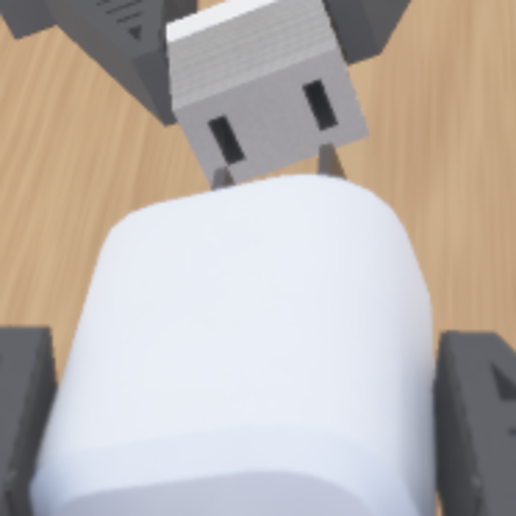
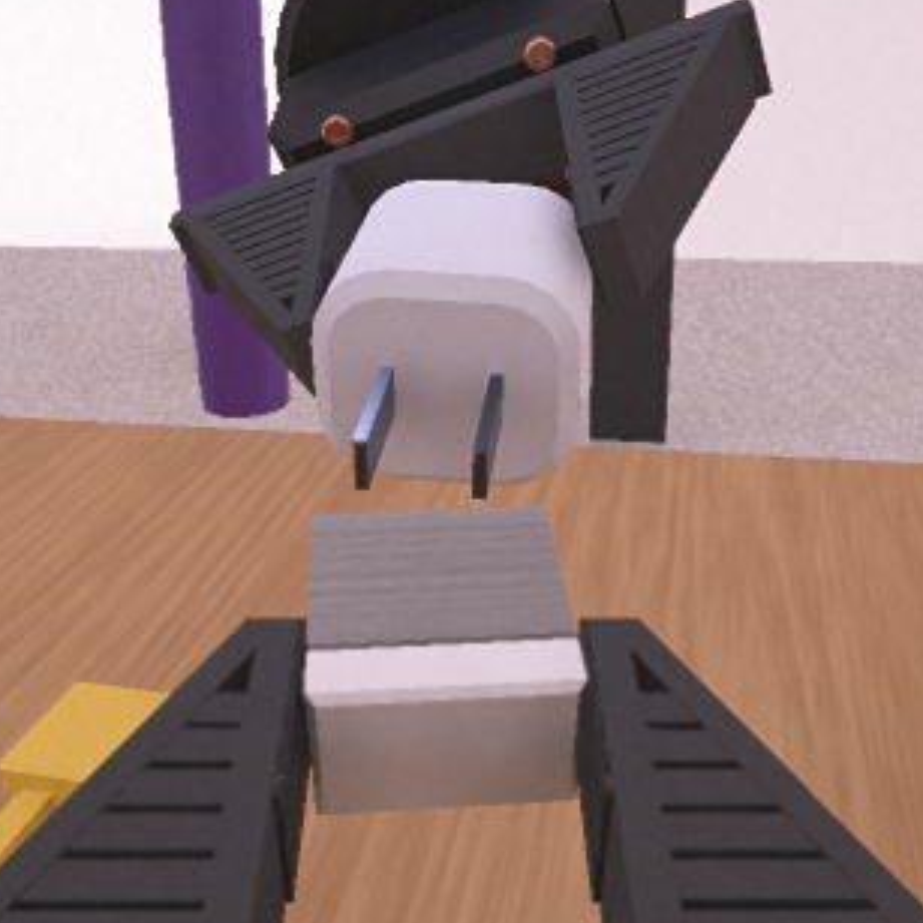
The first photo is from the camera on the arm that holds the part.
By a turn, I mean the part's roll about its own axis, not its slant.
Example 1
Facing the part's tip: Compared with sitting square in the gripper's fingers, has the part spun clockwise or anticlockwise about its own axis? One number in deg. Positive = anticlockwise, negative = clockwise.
-21.2
